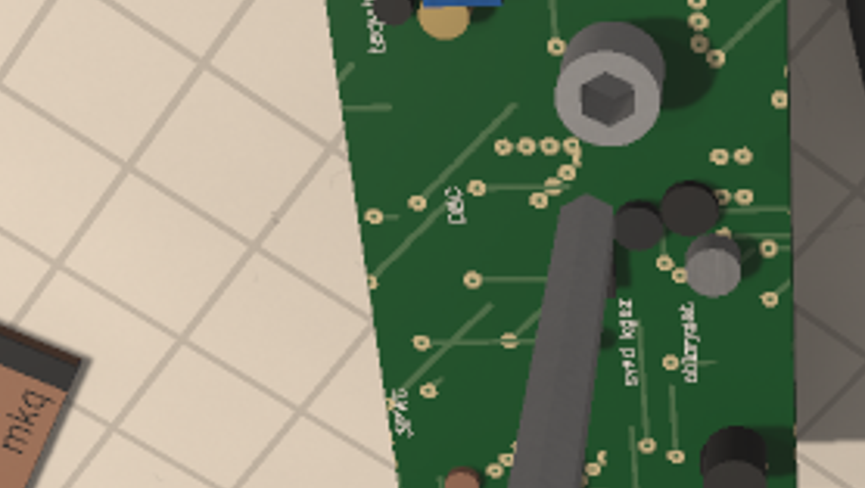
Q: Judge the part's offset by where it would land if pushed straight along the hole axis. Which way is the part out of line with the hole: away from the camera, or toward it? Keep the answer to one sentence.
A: It is out of line away from the camera.
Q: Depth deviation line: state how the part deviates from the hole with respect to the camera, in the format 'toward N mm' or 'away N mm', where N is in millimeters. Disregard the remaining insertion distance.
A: away 2.4 mm
